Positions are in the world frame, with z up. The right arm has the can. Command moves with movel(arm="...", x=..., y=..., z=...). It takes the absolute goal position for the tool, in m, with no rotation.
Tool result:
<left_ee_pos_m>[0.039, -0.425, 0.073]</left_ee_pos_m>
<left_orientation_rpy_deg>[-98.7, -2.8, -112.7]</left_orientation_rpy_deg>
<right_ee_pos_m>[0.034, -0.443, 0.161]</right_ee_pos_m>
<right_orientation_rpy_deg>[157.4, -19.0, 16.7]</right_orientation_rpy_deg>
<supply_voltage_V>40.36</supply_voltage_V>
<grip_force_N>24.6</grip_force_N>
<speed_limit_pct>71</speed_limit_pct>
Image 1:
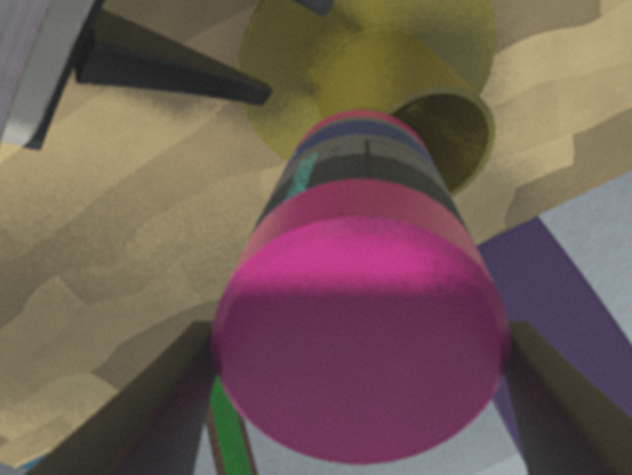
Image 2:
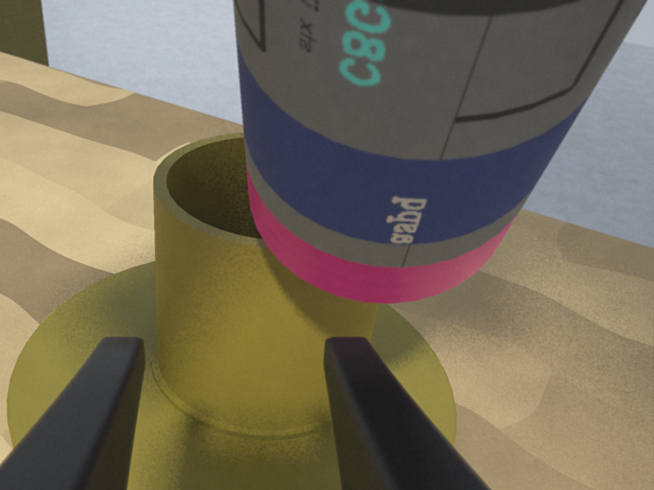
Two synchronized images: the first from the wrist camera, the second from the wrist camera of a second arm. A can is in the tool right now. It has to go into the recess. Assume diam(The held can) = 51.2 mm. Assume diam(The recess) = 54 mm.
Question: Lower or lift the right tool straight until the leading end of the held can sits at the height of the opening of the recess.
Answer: movel(arm="right", x=0.034, y=-0.443, z=0.148)

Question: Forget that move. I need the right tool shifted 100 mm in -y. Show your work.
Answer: Now at [0.034, -0.443, 0.161]
Move by [0.000, -0.100, 0.000]
x: 0.034 + 0.000 = 0.034
y: -0.443 - 0.100 = -0.543
z: 0.161 + 0.000 = 0.161
So: movel(arm="right", x=0.034, y=-0.543, z=0.161)
